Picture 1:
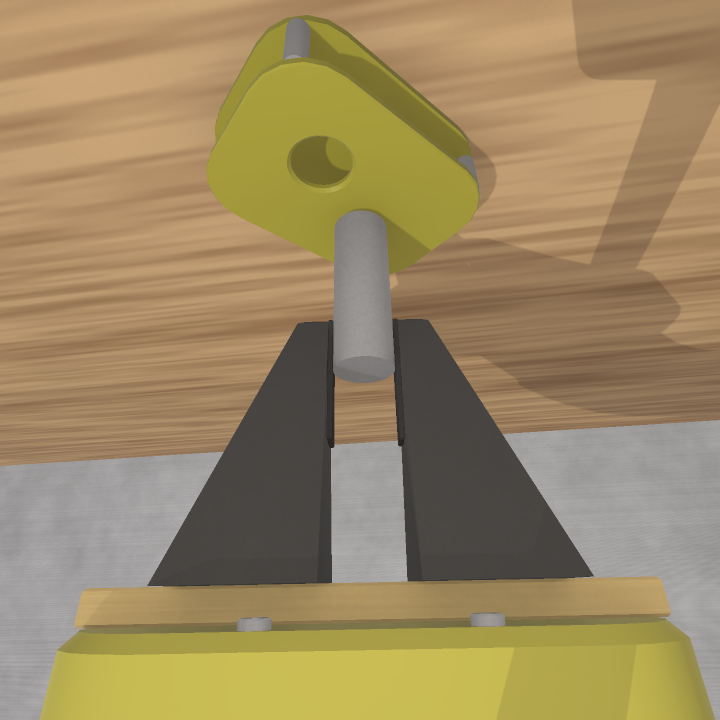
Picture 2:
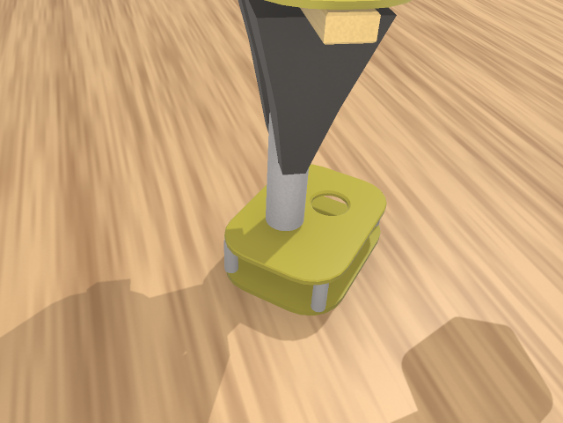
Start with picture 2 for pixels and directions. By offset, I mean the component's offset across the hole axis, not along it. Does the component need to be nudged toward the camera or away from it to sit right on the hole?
Away from it

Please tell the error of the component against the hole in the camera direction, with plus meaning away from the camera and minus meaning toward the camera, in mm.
-13.9 mm

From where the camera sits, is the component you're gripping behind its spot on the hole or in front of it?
In front

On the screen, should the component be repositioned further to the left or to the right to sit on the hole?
It should be repositioned further to the right.

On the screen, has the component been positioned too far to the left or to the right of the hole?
It has been positioned too far to the left.

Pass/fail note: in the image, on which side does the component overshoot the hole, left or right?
Left
